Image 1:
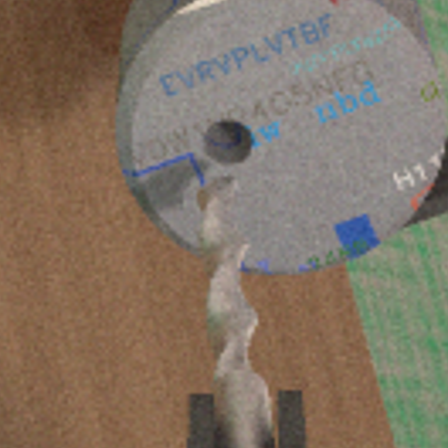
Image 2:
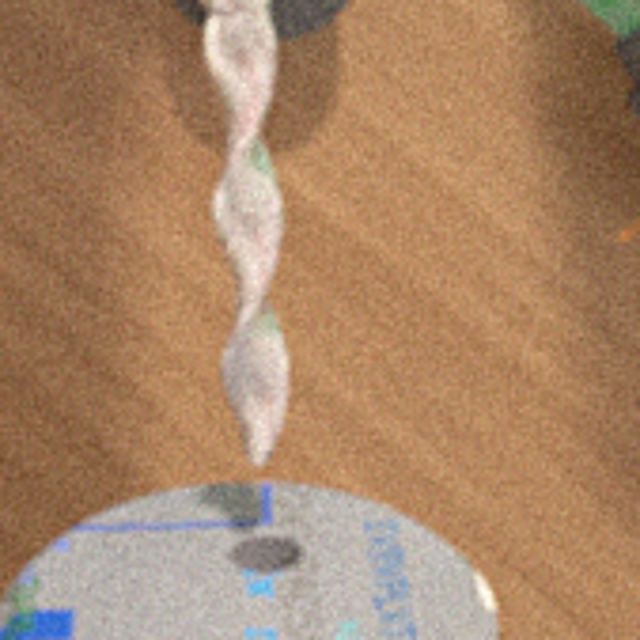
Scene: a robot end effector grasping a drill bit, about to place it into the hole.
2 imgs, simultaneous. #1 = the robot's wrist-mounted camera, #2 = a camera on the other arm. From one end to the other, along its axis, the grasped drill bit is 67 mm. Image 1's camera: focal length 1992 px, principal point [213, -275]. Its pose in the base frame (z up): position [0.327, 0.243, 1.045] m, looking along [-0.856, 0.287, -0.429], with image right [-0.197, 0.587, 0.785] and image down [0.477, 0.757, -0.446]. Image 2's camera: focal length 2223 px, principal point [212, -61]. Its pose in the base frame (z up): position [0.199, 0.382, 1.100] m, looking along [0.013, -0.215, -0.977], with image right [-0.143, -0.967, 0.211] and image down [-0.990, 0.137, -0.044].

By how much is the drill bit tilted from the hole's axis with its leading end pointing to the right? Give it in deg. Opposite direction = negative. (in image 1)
-2

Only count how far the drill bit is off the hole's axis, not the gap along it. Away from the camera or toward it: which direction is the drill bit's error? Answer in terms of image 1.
Away from the camera.

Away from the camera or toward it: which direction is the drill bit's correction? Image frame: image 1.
Toward the camera.
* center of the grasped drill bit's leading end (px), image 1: [218, 188]
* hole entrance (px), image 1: [227, 143]
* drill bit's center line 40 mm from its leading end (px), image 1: [241, 411]
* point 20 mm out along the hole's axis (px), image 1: [231, 236]
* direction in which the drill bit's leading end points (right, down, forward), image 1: [-0.05, -0.29, 0.95]
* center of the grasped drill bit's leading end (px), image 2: [257, 446]
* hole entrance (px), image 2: [265, 552]
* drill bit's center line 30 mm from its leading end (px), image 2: [241, 92]
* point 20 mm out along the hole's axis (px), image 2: [258, 320]
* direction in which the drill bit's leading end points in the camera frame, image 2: [0.05, 0.95, 0.30]
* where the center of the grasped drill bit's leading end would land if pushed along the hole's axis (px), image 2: [260, 542]
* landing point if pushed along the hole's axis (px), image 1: [216, 150]
